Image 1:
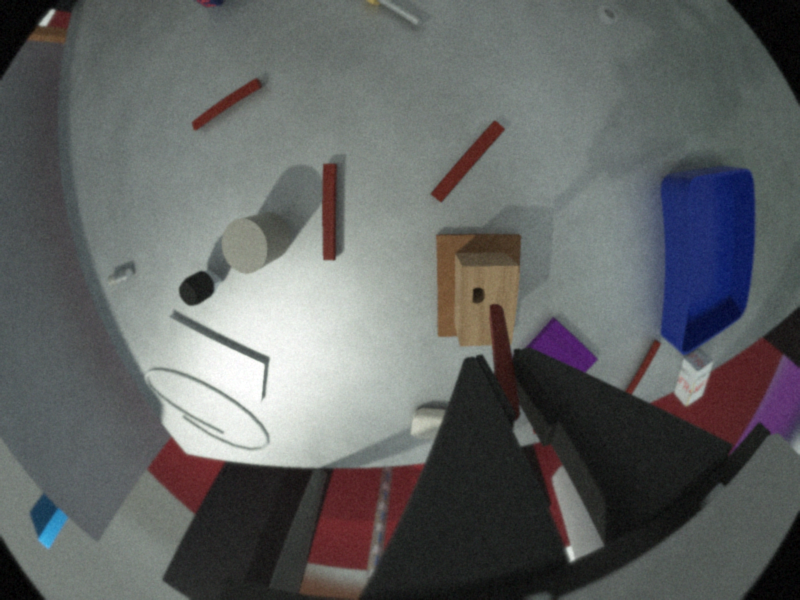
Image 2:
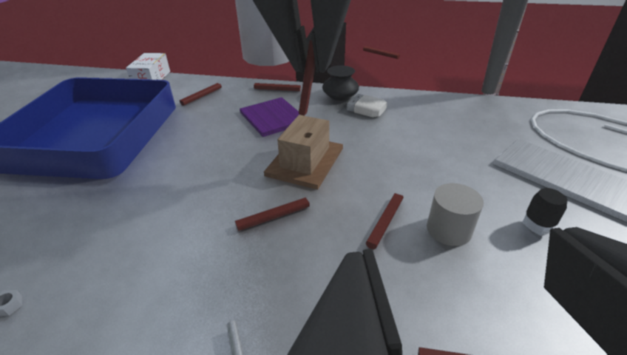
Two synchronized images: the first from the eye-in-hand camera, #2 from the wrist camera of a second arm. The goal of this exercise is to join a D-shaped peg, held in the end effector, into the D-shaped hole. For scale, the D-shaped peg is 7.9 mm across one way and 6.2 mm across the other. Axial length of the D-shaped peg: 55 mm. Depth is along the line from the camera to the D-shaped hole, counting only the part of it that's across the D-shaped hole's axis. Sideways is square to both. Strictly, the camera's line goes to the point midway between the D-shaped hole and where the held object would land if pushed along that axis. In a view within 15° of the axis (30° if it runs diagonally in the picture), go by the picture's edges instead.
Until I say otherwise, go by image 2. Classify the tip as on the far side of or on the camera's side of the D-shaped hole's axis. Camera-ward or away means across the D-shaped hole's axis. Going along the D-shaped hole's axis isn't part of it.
Far side

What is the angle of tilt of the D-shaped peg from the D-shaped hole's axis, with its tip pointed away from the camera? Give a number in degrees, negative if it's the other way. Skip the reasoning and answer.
-1

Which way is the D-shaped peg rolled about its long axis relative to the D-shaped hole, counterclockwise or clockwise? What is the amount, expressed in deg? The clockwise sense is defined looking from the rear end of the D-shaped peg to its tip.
3° counterclockwise

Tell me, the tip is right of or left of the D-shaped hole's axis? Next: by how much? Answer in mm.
3 mm left

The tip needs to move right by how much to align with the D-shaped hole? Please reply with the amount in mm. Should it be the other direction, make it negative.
3

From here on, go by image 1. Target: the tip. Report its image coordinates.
[494, 311]

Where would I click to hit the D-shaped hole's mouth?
[477, 295]

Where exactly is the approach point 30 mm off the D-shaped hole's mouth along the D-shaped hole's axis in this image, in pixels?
[491, 324]

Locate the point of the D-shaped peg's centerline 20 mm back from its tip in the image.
[498, 339]

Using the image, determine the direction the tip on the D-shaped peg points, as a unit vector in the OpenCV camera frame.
[0.23, -0.48, 0.84]

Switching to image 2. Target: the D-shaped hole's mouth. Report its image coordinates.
[308, 135]

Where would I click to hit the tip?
[303, 113]

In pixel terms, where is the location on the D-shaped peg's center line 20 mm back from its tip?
[307, 89]

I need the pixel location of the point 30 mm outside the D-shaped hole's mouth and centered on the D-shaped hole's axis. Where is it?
[307, 101]

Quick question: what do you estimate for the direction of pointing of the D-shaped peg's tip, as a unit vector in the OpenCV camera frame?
[-0.16, 0.79, 0.59]

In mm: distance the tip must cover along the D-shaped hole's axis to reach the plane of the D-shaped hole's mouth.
19 mm

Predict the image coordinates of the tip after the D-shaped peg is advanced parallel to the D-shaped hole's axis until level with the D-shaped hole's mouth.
[303, 134]

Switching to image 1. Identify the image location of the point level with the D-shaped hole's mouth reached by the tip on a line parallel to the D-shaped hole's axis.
[485, 295]
